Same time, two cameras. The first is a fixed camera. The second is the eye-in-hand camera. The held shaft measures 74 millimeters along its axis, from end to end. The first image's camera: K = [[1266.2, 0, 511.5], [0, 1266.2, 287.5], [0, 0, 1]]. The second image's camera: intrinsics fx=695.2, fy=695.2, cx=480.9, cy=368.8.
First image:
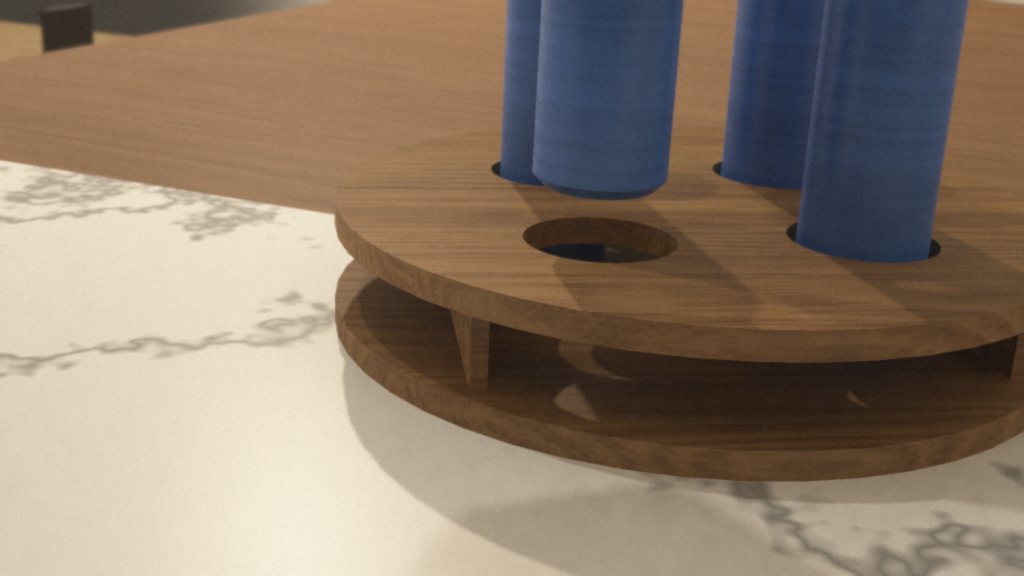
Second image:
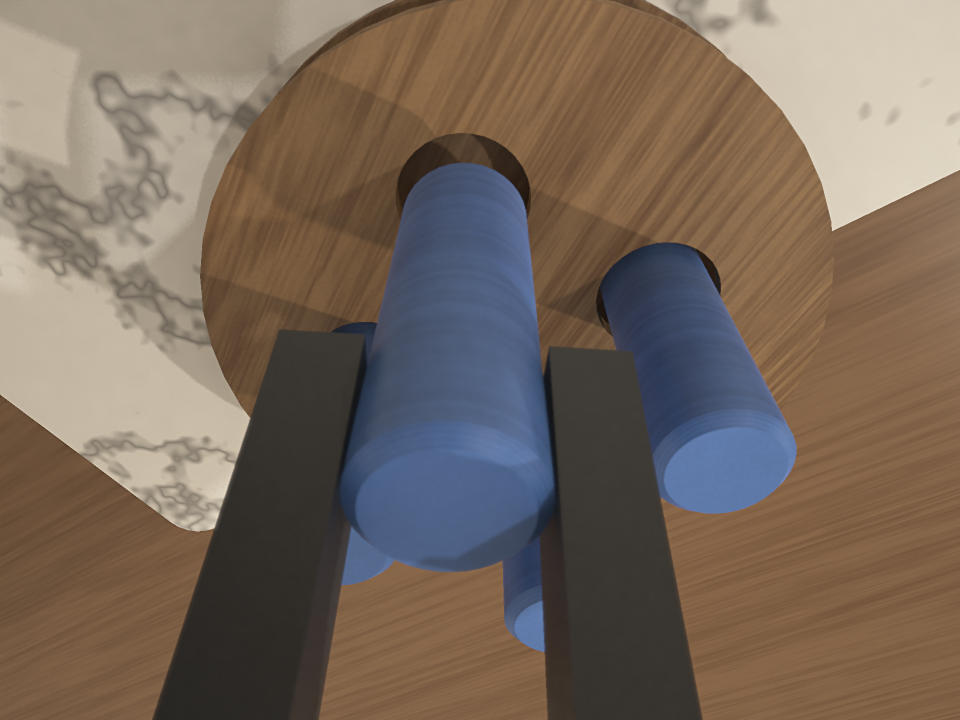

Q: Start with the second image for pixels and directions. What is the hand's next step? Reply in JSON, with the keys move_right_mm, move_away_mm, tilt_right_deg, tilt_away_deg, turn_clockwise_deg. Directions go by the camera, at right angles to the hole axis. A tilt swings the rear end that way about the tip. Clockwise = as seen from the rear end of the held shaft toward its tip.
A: {"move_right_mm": -0.5, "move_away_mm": 0.6, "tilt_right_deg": 0, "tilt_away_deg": 0, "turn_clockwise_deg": 0}
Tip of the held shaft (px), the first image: (599, 185)
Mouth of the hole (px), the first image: (600, 238)
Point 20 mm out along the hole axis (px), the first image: (607, 128)
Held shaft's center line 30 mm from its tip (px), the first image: (611, 11)
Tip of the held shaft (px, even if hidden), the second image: (464, 218)
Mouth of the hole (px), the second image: (463, 200)
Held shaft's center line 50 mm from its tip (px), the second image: (455, 378)
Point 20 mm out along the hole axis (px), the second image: (460, 245)
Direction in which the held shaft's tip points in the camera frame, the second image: [0.01, -0.60, 0.80]
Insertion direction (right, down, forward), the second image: [0.00, -0.60, 0.80]
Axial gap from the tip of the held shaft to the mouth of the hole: 10 mm
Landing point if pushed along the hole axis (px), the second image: (465, 198)
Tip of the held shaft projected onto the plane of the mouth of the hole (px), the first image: (595, 238)
